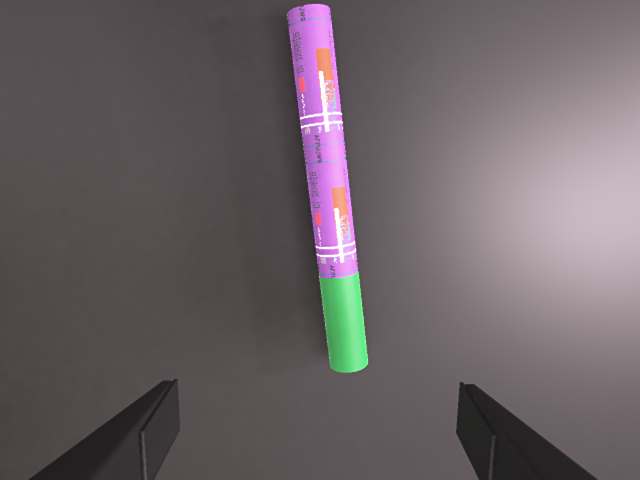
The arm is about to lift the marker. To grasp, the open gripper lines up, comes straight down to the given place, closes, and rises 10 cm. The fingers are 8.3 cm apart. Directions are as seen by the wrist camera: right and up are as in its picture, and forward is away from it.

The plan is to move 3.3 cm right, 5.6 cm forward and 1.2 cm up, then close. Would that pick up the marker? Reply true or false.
true
